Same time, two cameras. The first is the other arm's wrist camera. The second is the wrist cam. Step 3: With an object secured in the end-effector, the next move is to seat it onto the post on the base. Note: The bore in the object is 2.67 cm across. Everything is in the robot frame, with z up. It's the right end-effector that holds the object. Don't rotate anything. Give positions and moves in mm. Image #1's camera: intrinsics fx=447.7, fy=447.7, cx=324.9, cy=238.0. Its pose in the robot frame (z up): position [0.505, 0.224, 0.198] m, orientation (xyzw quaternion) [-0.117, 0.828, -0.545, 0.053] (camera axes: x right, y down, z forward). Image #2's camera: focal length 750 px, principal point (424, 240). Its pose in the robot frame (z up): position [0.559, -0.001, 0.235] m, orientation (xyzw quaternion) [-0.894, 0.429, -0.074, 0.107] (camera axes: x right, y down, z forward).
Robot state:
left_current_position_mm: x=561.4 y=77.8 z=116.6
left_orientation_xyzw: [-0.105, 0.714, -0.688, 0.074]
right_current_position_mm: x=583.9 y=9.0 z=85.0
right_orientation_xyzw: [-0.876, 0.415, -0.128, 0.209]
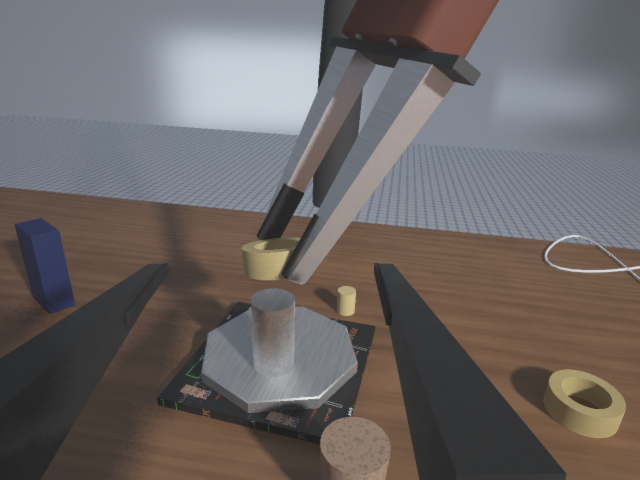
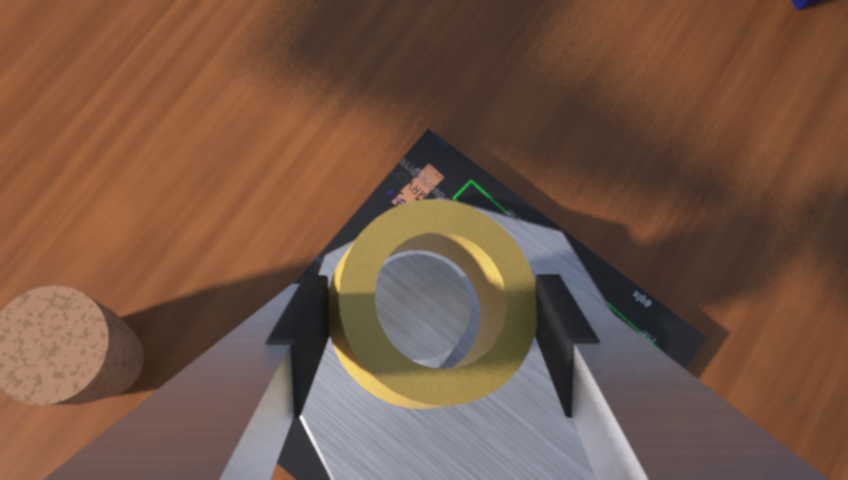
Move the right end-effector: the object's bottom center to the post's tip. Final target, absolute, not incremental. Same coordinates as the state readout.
x=587.1 y=11.8 z=66.9
